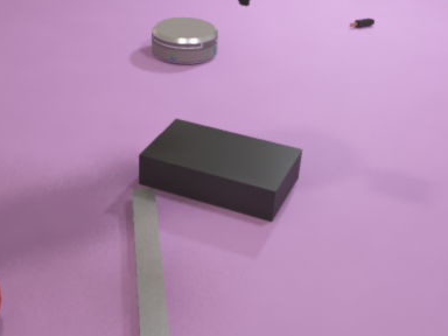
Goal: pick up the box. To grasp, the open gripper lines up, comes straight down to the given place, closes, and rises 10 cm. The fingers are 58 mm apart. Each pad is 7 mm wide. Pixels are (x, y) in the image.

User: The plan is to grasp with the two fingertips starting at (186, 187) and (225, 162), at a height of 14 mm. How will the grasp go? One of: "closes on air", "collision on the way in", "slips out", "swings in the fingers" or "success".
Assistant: collision on the way in
